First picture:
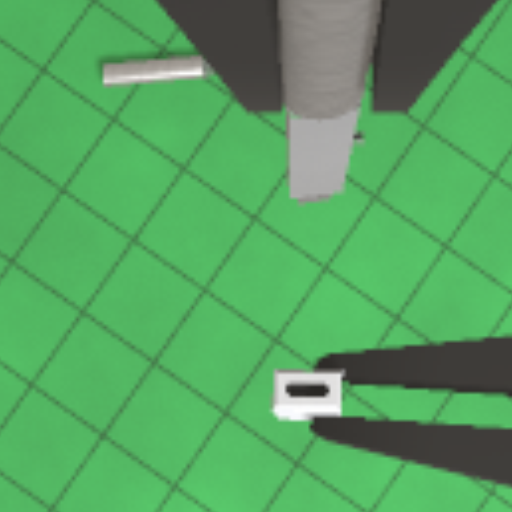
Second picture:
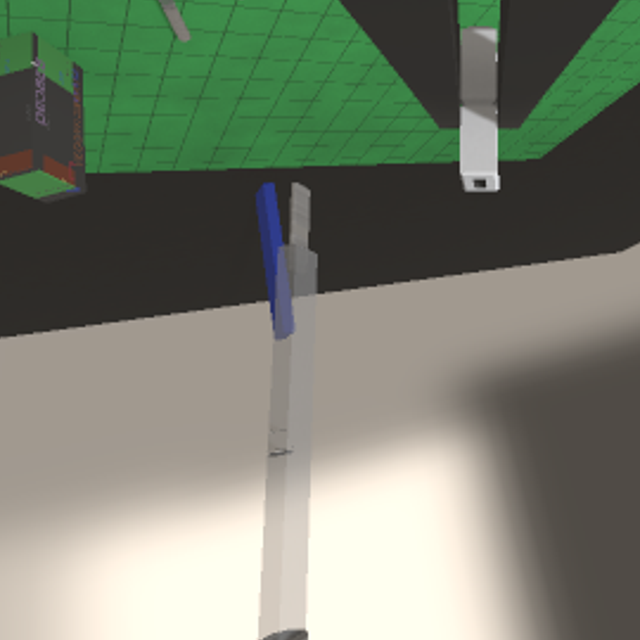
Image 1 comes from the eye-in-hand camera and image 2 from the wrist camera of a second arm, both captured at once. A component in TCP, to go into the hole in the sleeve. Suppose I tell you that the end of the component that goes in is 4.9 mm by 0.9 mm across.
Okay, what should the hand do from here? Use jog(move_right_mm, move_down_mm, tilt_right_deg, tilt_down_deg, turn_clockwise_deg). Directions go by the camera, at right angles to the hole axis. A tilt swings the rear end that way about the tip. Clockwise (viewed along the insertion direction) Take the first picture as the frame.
jog(-1.0, 26.4, -2, -3, 10)
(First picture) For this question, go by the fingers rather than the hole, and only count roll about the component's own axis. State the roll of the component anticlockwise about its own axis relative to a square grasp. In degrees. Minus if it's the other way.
+8
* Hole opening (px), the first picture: (307, 389)
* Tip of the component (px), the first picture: (314, 199)
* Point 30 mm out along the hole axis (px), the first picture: (302, 366)
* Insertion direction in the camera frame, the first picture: [0.02, 0.32, 0.95]
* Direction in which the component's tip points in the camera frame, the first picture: [-0.01, 0.26, 0.96]
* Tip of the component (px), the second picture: (301, 186)
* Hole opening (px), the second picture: (479, 183)
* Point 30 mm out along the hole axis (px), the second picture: (479, 405)
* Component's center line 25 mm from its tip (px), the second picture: (293, 366)
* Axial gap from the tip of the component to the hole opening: 0 mm
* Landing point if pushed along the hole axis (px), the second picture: (301, 185)
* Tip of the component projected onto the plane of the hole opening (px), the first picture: (314, 199)
